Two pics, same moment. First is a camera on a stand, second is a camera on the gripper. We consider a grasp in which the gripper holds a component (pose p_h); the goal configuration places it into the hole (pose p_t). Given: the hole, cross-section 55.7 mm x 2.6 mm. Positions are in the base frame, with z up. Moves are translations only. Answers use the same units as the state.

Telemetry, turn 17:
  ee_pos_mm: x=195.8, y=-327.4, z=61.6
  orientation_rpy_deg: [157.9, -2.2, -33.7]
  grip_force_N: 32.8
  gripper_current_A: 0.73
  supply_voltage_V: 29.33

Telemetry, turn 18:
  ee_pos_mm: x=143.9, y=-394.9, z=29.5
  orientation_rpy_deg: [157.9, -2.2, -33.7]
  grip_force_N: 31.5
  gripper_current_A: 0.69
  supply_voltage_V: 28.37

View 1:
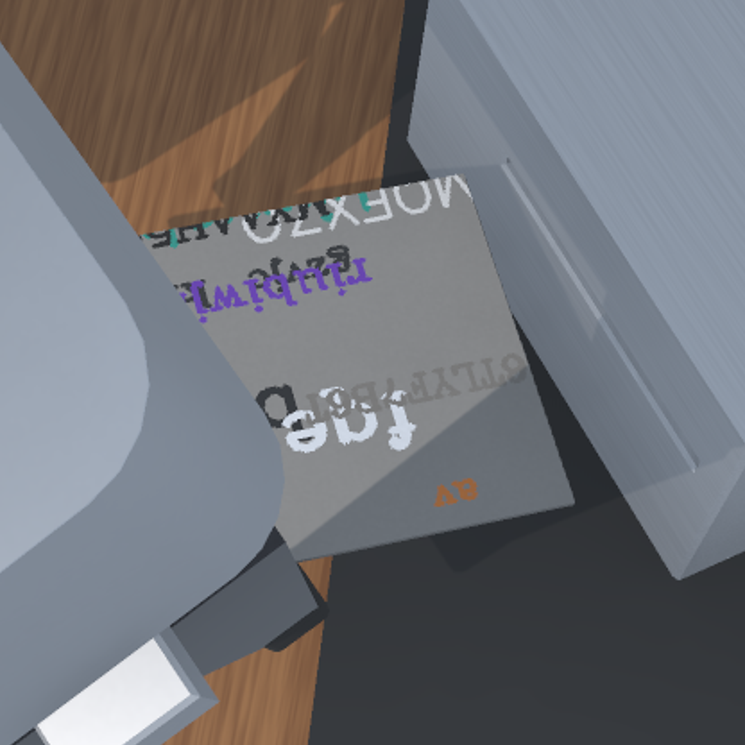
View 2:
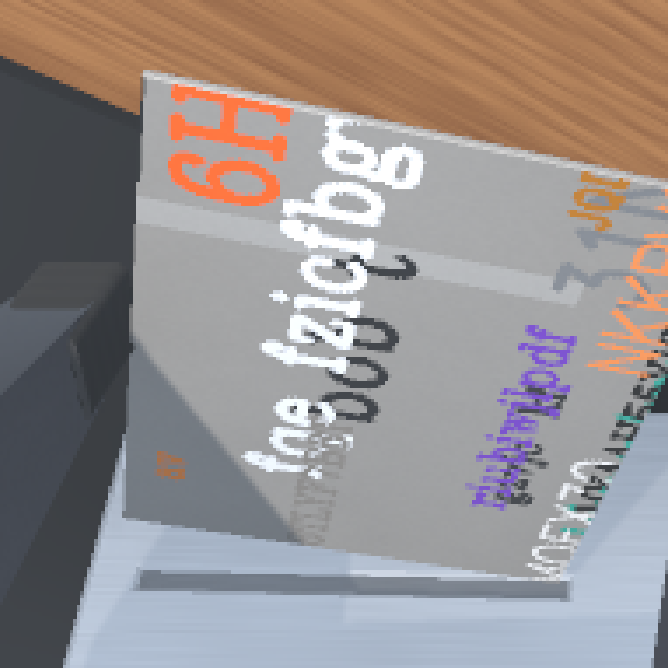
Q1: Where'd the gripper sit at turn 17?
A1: x=195.8, y=-327.4, z=61.6
